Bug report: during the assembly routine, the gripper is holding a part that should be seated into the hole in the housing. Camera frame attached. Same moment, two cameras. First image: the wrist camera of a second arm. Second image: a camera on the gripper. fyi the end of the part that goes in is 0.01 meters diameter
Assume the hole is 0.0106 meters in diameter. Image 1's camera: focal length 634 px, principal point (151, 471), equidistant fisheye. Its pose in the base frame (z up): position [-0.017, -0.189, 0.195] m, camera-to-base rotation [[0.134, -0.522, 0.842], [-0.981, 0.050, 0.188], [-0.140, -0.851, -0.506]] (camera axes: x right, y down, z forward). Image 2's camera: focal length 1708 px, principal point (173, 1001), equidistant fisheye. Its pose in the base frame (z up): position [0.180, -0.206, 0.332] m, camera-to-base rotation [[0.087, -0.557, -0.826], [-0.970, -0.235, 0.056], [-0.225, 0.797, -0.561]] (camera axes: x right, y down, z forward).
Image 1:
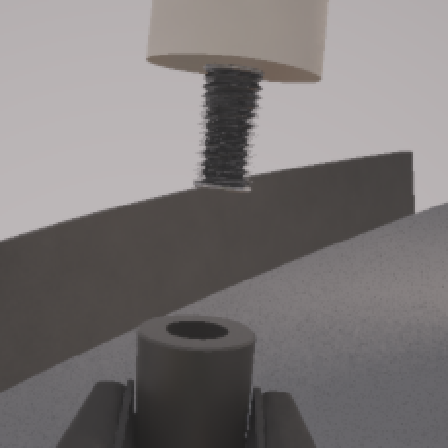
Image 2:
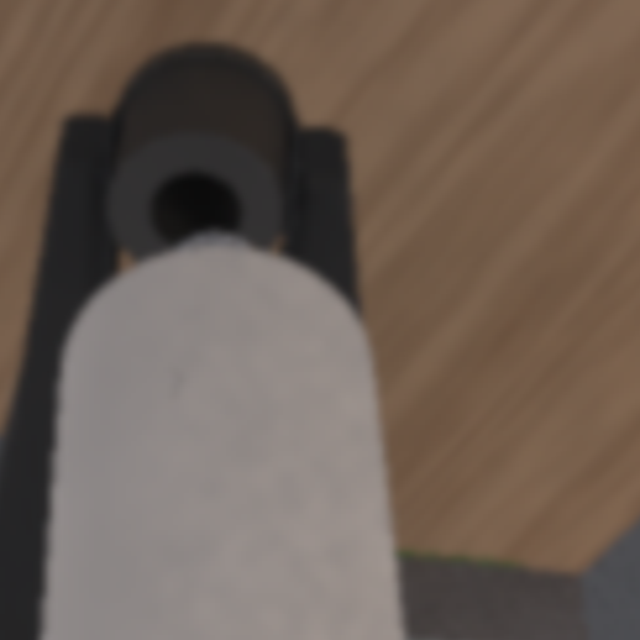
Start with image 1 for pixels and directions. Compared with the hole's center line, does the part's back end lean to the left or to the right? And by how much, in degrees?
right, 3 degrees
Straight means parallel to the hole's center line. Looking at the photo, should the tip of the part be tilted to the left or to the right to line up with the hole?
To the right.
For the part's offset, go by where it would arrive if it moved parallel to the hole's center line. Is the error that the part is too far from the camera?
Yes
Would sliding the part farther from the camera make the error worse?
Yes
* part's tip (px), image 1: (221, 188)
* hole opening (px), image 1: (196, 329)
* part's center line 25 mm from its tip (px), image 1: (236, 42)
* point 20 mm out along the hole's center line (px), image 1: (202, 210)
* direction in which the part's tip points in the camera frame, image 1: [-0.08, 0.87, 0.49]
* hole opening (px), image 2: (195, 212)
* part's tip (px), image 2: (215, 274)
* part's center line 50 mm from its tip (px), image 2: (222, 585)
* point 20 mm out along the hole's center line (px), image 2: (185, 297)
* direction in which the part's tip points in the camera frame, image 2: [0.01, -0.80, 0.60]
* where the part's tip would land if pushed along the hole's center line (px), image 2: (224, 176)
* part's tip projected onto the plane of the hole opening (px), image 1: (214, 322)
